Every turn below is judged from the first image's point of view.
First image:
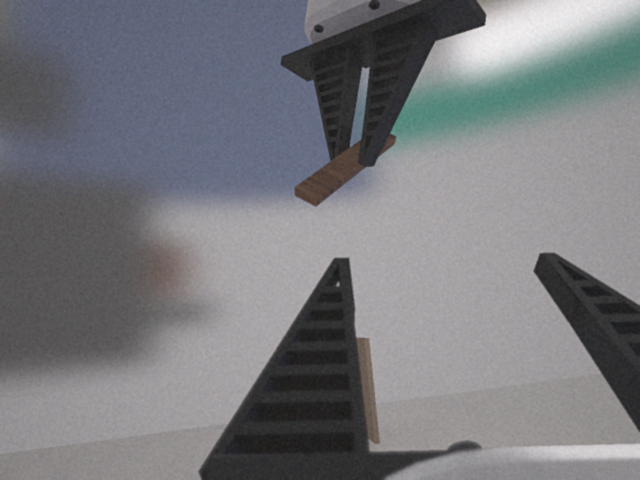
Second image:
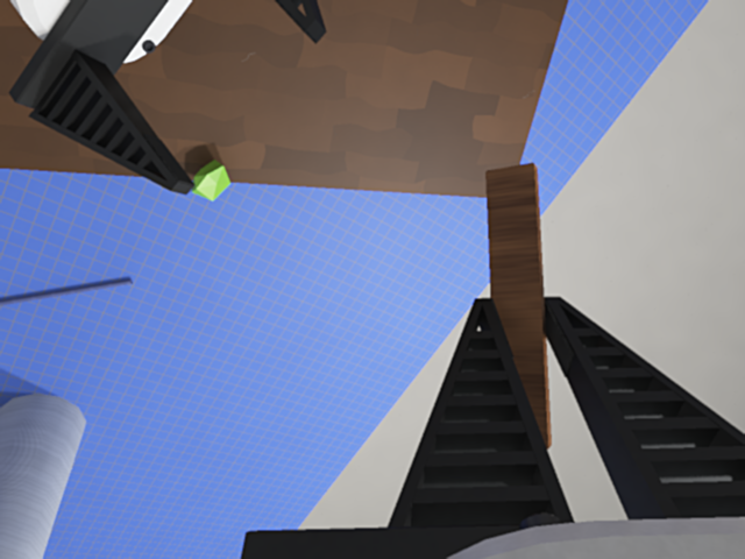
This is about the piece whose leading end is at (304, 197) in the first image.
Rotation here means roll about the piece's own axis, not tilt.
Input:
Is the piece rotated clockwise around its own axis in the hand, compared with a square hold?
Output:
Yes
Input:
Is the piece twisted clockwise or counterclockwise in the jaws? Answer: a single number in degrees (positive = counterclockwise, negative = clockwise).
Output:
-29
